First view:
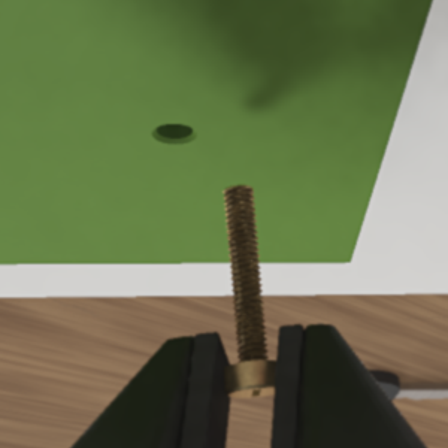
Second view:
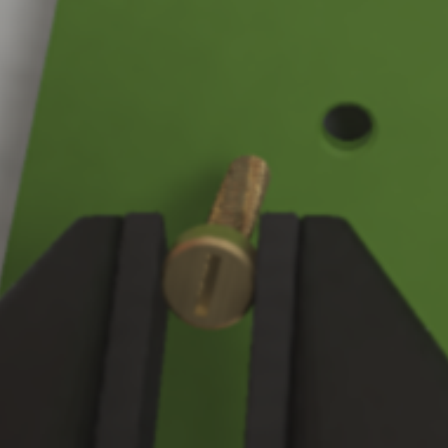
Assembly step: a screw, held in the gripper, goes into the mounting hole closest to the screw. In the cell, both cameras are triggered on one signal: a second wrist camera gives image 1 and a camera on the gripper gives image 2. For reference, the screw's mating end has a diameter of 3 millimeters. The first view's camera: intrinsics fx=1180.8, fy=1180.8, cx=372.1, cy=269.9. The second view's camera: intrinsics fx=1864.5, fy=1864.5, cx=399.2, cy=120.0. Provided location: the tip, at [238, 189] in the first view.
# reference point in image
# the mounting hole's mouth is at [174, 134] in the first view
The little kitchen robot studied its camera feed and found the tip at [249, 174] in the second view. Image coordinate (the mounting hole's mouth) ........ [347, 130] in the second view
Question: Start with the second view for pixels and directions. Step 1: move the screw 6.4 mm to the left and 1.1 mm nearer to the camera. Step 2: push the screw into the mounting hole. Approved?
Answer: No. That move goes the wrong way. Swing the screw's tail end 3° to the right and 6° further from the camera, pivoting on its tip. Shift the screw 6.4 mm to the right and 1.1 mm nearer to the camera. Then guide it straight in.
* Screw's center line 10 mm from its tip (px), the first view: [247, 289]
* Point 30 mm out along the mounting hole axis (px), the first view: [173, 430]
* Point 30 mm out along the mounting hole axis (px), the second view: [333, 345]
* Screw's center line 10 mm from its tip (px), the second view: [230, 225]
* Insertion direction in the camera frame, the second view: [0.00, -0.40, 0.92]
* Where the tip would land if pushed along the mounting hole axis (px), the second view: [256, 133]
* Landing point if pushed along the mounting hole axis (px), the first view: [237, 125]
